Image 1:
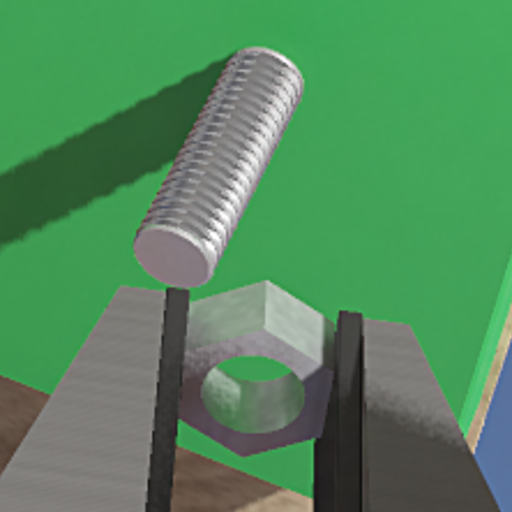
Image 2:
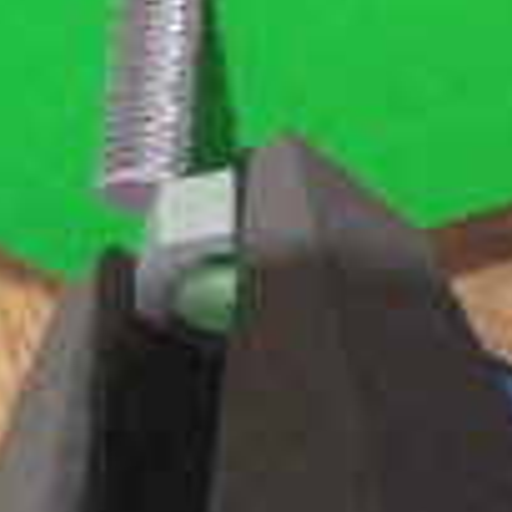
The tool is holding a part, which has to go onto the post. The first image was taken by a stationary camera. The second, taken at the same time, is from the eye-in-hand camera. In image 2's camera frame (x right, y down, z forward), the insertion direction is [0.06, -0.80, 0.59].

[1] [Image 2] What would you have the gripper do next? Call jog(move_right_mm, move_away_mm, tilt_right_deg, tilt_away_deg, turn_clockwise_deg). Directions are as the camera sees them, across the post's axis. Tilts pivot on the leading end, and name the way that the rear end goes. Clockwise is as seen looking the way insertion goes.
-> jog(-7.3, 6.9, -3, 19, 0)
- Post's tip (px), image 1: (171, 259)
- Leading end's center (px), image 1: (256, 343)
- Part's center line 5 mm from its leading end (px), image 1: (253, 380)
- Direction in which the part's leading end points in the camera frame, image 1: [0.13, -0.55, 0.82]
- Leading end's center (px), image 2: (225, 227)
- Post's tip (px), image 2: (139, 197)
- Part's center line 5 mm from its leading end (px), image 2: (226, 275)
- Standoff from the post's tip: 5.2 mm
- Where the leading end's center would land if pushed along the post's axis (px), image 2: (230, 168)
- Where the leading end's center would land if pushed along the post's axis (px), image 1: (276, 301)
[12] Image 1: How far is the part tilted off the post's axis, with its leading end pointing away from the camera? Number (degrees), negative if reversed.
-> 14
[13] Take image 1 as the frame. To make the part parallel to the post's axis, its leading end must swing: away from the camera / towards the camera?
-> Towards
